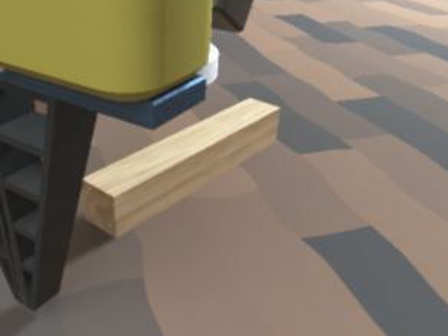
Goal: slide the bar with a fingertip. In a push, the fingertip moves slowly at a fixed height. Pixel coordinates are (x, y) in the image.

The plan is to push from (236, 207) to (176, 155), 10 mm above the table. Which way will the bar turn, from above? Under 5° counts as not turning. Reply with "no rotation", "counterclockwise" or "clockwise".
clockwise
